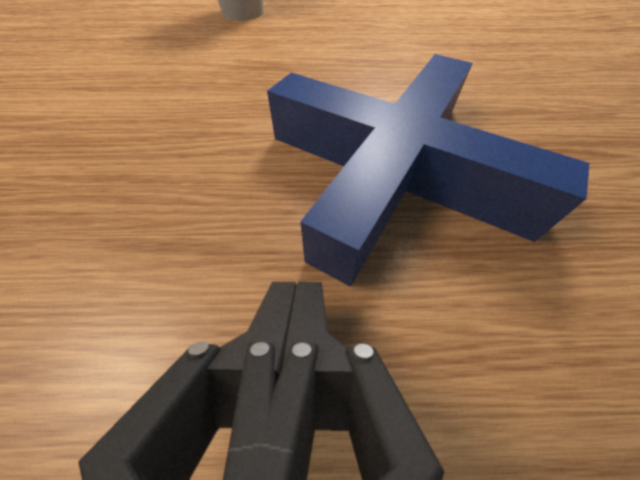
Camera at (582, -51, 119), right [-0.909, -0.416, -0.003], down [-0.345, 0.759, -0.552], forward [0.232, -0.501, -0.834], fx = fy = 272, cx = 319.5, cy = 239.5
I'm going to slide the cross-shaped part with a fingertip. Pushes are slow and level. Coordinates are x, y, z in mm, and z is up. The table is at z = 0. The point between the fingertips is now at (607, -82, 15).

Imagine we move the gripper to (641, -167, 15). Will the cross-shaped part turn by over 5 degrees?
Yes.
